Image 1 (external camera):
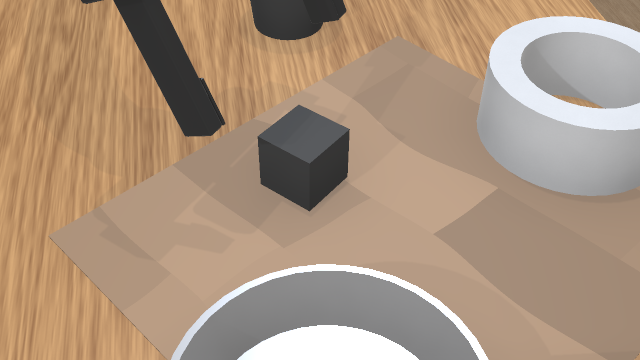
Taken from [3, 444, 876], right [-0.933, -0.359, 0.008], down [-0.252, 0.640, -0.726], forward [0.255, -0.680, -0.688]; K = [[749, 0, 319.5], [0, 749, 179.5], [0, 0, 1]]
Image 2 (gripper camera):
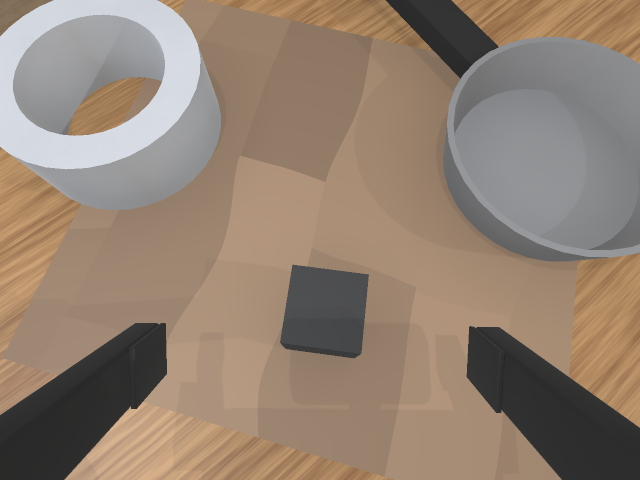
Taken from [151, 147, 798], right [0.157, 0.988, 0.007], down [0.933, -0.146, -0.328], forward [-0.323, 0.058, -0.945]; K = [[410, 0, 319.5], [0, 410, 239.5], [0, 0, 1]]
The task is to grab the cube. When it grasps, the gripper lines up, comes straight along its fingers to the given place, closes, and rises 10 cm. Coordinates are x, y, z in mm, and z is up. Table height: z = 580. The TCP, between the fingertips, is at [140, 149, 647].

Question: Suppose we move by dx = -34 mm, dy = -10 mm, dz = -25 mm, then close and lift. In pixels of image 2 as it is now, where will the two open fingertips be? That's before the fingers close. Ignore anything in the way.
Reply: [159, 278] and [403, 281]

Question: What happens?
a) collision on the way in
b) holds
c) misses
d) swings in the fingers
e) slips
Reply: c

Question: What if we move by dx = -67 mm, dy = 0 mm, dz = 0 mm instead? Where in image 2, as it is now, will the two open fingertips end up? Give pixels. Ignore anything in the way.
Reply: [160, 180] and [422, 183]

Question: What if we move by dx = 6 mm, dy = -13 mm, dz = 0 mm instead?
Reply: [128, 372] and [434, 375]

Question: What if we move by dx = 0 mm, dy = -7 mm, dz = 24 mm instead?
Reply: [115, 345] and [473, 349]

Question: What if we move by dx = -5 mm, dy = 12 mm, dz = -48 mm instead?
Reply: [227, 341] and [454, 343]
